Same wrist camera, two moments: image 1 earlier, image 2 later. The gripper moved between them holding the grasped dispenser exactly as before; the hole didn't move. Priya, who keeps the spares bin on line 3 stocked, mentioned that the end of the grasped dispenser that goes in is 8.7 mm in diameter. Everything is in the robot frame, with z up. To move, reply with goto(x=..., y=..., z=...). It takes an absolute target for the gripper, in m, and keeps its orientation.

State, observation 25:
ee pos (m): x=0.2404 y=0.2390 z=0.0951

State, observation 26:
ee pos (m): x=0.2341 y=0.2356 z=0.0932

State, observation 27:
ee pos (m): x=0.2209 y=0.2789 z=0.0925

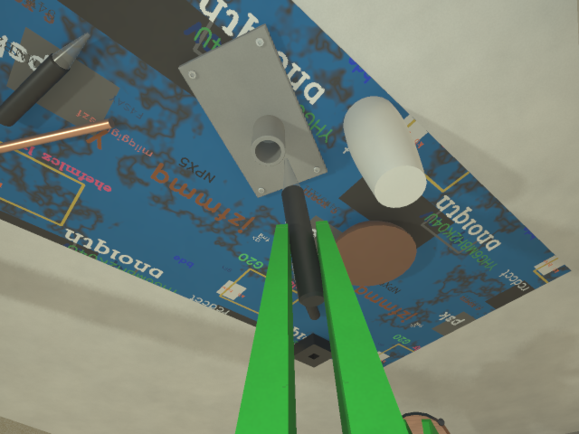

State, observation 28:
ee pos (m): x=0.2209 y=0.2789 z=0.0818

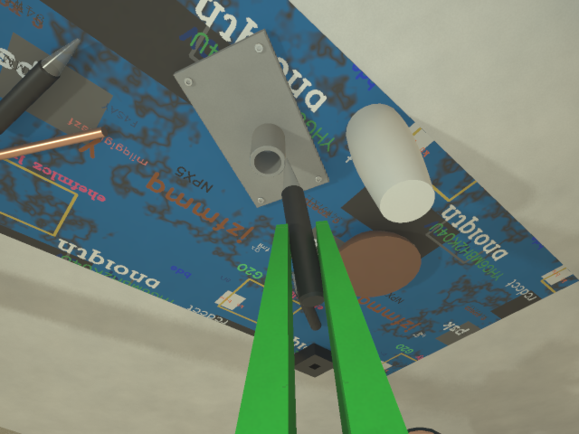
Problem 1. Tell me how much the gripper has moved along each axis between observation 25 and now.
x=-0.0195 y=0.0399 z=-0.0133
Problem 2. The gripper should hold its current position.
goto(x=0.2209, y=0.2789, z=0.0818)
